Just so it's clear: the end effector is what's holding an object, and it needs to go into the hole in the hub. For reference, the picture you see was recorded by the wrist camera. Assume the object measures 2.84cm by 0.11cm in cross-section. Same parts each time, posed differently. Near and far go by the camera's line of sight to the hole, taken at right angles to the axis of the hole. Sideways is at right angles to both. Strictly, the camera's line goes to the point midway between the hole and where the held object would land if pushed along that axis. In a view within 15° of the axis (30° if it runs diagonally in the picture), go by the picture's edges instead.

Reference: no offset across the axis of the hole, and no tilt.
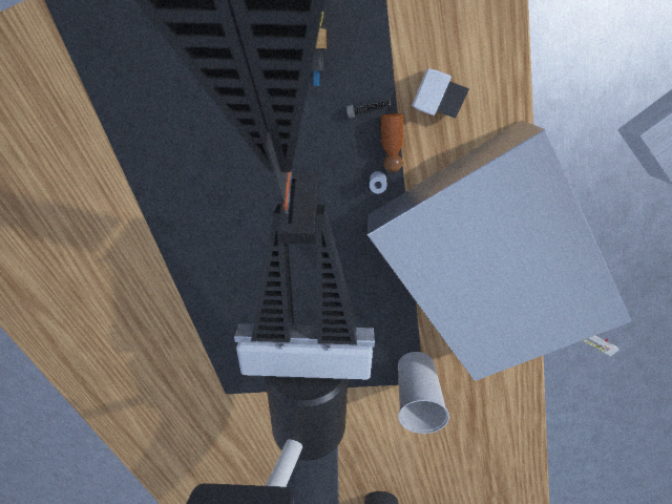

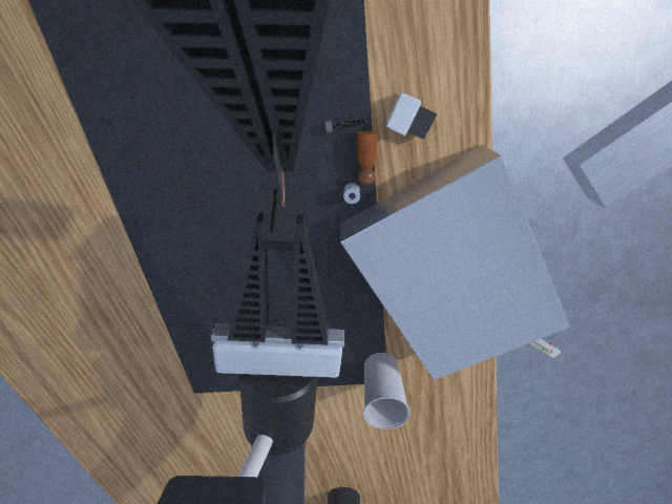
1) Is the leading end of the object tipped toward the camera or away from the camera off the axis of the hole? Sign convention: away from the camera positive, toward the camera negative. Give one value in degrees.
+10

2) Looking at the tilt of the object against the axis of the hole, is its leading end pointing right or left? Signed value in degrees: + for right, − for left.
+2
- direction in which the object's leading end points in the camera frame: [-0.08, 0.19, 0.98]
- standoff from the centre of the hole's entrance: 28.7 mm

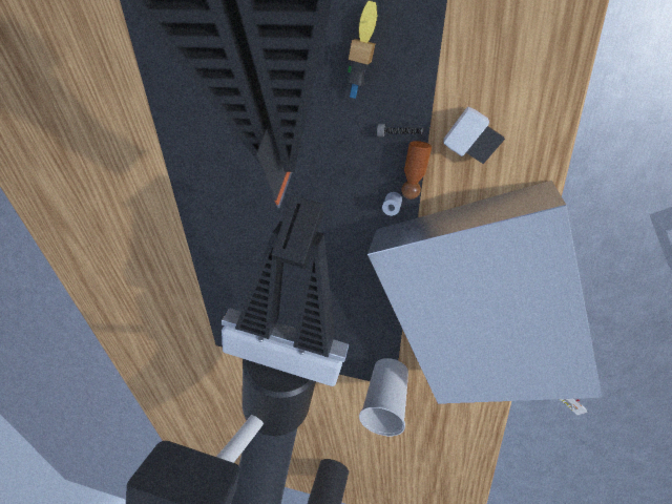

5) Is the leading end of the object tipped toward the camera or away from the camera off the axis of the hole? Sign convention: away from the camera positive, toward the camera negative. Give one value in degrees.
+1

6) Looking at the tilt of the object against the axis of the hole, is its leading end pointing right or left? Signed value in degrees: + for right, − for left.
-1
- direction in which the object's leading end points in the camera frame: [-0.01, 0.23, 0.97]
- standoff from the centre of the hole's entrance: 22.1 mm

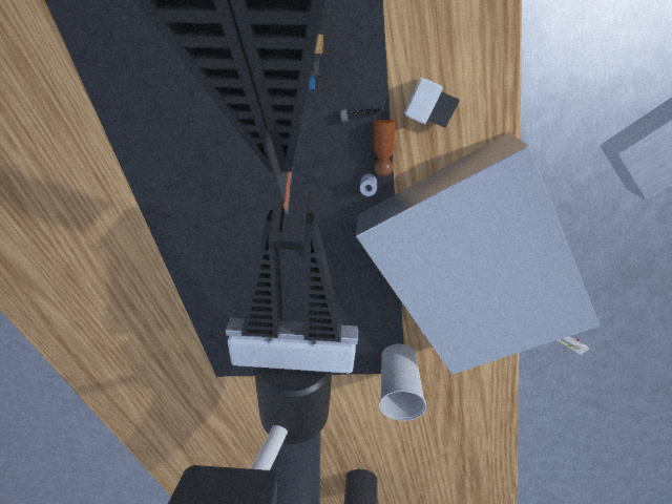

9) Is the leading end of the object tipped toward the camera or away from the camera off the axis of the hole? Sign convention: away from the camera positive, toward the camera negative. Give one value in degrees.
-4

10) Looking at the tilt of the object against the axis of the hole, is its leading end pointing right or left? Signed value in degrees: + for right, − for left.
+1
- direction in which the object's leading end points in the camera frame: [0.01, 0.36, 0.93]
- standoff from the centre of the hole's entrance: 22.3 mm

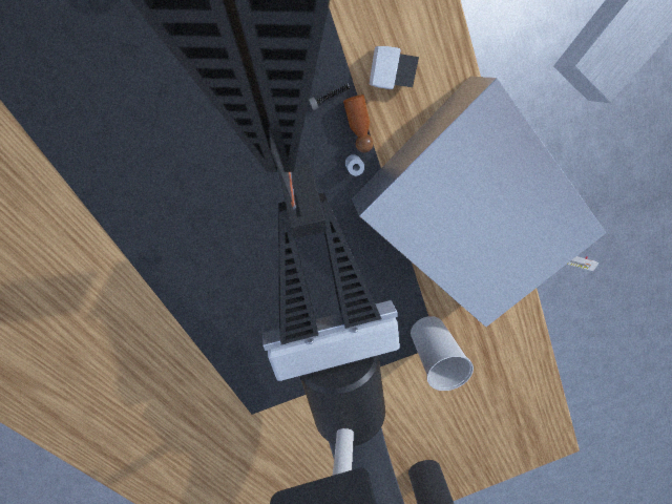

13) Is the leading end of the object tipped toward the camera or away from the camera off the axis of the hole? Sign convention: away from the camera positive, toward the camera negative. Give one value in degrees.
+5

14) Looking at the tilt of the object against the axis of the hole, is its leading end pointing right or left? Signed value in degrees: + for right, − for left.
+3
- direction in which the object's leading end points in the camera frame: [0.04, 0.26, 0.97]
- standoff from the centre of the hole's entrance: 13.8 mm

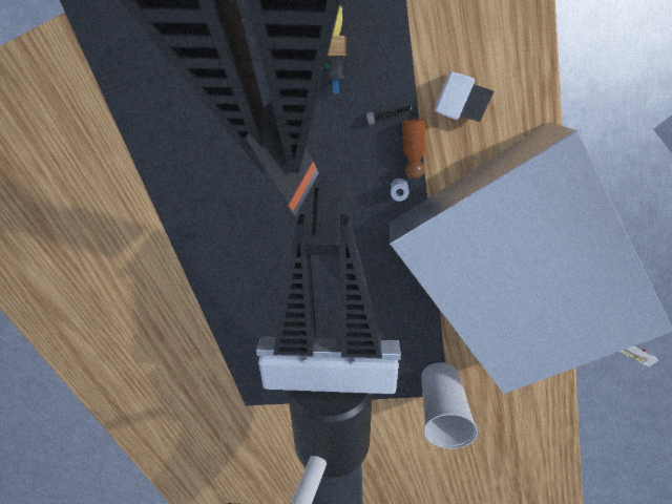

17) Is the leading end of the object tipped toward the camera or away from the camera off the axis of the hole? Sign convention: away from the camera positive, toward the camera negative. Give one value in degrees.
-7

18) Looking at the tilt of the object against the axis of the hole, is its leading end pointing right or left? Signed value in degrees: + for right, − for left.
+9
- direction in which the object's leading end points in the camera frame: [0.24, 0.44, 0.87]
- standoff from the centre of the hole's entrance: 9.5 mm
